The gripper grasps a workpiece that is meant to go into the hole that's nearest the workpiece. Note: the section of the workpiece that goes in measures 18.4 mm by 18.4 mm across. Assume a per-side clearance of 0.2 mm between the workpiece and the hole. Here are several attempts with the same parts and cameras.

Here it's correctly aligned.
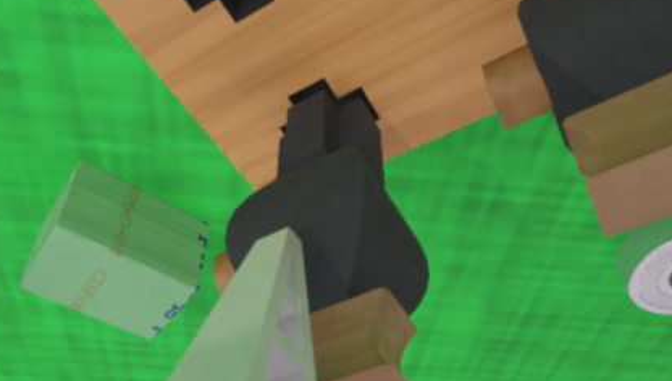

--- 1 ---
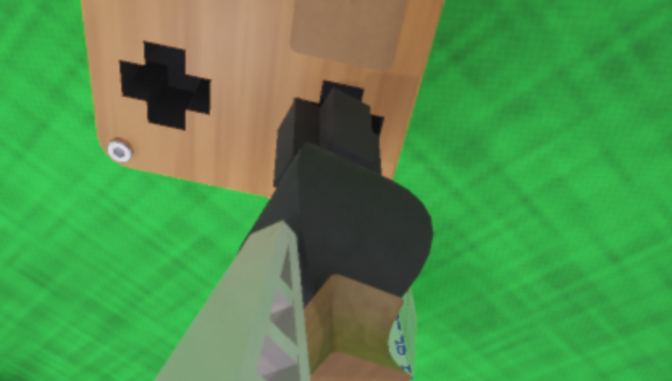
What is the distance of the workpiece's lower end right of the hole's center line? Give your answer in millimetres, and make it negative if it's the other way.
-1.2

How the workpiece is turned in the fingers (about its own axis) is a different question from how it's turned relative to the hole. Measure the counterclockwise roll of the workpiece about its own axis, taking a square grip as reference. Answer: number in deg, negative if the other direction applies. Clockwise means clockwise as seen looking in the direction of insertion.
32

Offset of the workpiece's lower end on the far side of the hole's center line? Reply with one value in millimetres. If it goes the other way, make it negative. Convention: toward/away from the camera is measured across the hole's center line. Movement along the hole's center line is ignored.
-2.1

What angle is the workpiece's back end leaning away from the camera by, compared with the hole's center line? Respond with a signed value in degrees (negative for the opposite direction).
0

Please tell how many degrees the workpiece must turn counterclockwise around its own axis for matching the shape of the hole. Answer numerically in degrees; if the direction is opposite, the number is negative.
20
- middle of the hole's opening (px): (335, 124)
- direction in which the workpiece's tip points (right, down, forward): [0.00, -0.77, 0.64]

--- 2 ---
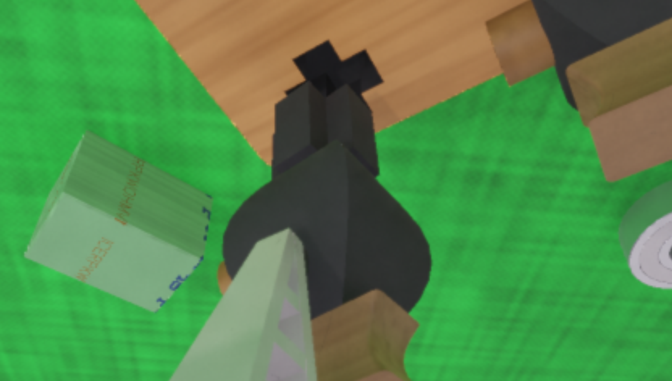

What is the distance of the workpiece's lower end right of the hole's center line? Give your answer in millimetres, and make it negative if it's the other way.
-2.5

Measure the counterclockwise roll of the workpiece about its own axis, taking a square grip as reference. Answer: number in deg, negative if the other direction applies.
8

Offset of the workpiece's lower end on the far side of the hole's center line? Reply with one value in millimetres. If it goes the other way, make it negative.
1.4

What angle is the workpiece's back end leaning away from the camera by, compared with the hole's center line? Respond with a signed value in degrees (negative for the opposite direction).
4

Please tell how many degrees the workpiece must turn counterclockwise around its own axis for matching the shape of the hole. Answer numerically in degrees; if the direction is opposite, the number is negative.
-8
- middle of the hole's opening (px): (333, 87)
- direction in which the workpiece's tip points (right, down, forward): [-0.04, -0.81, 0.59]

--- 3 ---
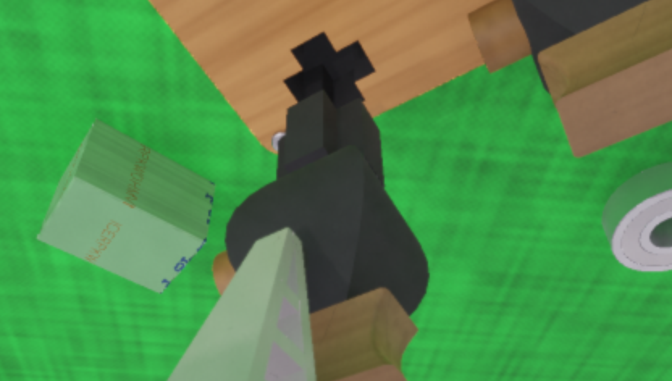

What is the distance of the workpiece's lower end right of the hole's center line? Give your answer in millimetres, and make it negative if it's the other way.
-0.1

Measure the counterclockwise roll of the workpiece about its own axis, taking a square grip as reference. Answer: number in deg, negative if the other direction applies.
0

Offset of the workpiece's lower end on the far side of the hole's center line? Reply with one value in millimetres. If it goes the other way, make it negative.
0.1

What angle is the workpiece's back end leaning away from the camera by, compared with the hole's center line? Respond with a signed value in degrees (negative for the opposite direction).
0

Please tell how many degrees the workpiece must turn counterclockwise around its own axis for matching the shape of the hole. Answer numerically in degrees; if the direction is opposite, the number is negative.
0
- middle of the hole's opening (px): (329, 76)
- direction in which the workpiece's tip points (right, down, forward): [0.00, -0.77, 0.64]
